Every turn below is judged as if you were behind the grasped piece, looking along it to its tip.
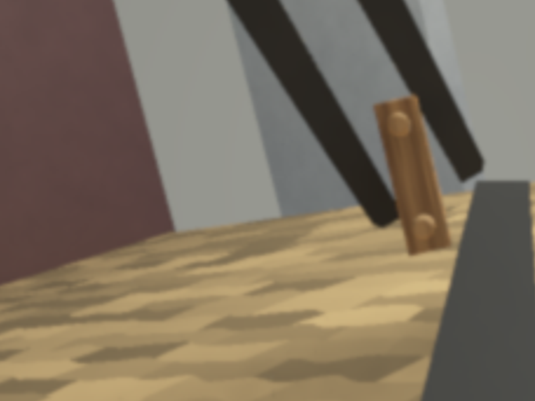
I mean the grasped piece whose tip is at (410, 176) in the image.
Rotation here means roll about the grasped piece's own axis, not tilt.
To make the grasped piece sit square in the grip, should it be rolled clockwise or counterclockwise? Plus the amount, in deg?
clockwise, 16°
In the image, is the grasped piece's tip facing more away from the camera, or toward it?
toward
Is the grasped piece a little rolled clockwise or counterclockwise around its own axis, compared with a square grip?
counterclockwise
